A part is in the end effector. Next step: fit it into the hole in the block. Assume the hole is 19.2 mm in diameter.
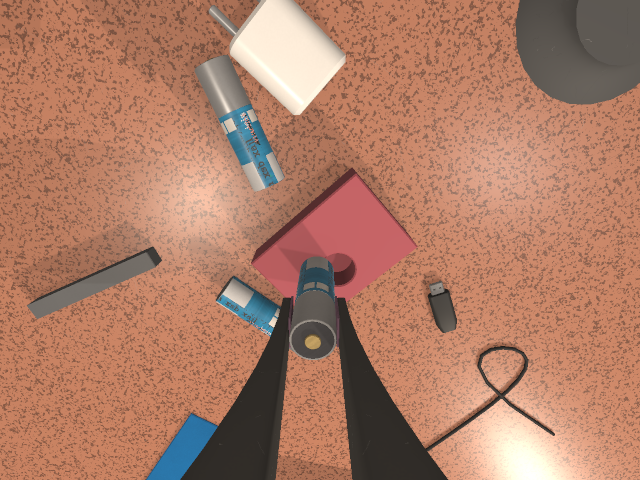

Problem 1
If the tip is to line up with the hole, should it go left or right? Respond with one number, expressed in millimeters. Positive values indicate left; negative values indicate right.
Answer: -11.4
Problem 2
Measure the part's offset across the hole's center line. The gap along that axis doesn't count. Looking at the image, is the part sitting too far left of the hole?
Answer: Yes
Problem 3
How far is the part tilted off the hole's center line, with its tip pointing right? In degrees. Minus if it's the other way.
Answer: 2
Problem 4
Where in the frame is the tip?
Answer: (316, 271)
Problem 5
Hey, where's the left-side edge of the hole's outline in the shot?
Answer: (320, 271)
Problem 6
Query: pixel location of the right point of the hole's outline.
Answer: (355, 268)
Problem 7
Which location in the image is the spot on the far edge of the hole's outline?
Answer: (339, 285)
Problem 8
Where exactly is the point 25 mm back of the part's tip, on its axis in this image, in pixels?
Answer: (315, 292)
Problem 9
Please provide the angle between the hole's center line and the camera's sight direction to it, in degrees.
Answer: 24
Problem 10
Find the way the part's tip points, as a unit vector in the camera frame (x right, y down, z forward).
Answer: [0.02, -0.33, 0.94]
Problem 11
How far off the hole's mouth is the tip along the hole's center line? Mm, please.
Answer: 1.4 mm
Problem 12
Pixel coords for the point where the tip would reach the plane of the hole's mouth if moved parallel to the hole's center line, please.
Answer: (316, 270)
